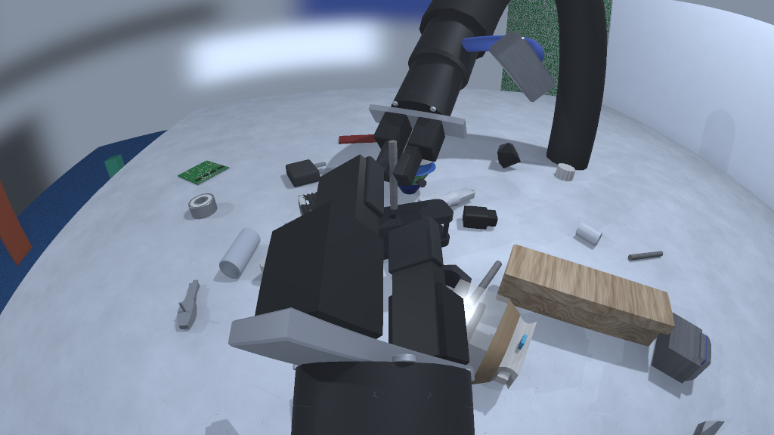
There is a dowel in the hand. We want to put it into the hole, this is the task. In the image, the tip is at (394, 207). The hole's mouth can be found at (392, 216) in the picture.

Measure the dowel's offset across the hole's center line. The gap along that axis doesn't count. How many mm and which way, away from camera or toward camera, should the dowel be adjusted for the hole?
7.3 mm toward the camera.
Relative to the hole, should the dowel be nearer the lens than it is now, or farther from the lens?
Nearer
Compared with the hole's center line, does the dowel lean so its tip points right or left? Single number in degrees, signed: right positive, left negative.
2
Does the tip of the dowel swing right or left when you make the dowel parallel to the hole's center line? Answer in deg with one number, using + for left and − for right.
2
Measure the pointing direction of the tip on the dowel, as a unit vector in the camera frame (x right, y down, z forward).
[0.03, 0.84, 0.54]
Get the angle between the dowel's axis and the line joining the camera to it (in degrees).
59
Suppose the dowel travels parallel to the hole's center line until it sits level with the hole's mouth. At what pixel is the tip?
(393, 211)
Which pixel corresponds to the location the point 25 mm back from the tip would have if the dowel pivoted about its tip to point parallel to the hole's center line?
(394, 181)
